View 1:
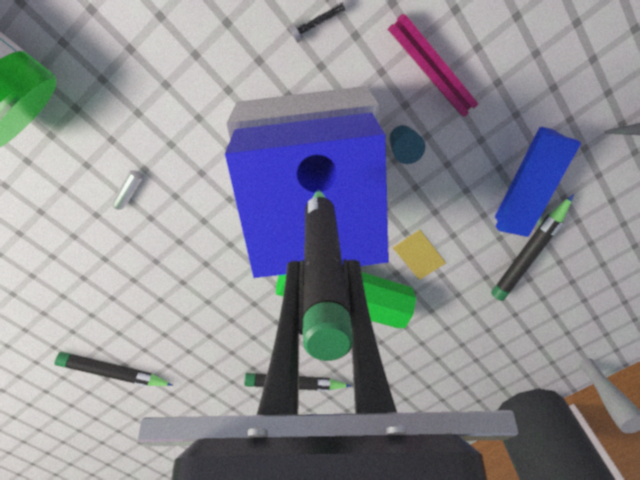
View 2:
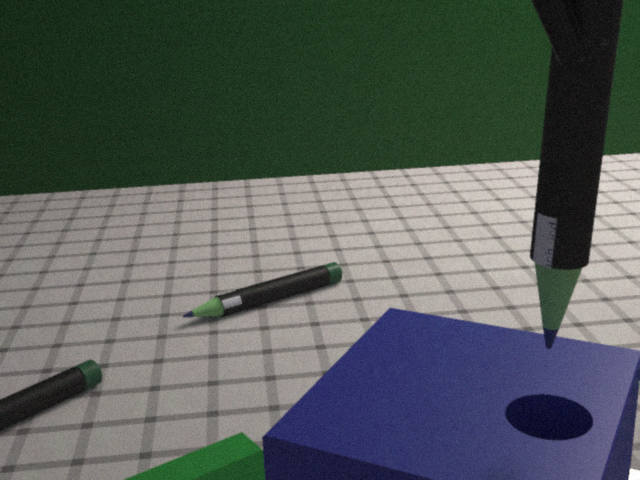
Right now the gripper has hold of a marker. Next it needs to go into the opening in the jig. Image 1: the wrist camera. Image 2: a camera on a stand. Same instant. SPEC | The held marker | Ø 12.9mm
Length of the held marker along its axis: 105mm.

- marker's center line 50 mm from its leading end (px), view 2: (573, 139)
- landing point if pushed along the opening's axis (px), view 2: (544, 415)
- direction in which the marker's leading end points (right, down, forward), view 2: [-0.01, 0.94, 0.35]
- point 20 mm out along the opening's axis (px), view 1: (318, 190)
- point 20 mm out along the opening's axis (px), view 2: (553, 342)
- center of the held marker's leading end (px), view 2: (548, 347)

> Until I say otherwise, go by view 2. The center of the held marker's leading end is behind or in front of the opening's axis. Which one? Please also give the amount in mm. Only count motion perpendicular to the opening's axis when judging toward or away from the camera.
0 mm

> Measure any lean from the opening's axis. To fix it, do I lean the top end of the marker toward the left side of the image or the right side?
Left side

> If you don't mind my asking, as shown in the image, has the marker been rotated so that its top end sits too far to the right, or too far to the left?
Its top end sits 3° too far to the right.
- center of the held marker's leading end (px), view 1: (318, 190)
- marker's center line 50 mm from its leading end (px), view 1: (321, 241)
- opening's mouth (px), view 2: (548, 416)
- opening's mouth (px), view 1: (316, 173)
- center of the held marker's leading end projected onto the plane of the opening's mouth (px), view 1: (316, 175)
